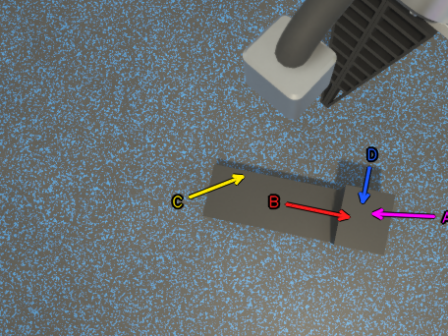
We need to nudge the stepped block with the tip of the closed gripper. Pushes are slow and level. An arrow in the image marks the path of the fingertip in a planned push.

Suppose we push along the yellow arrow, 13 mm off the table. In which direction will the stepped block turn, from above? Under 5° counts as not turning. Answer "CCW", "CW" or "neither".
CW

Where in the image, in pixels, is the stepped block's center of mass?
(319, 212)

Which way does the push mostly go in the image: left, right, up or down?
right
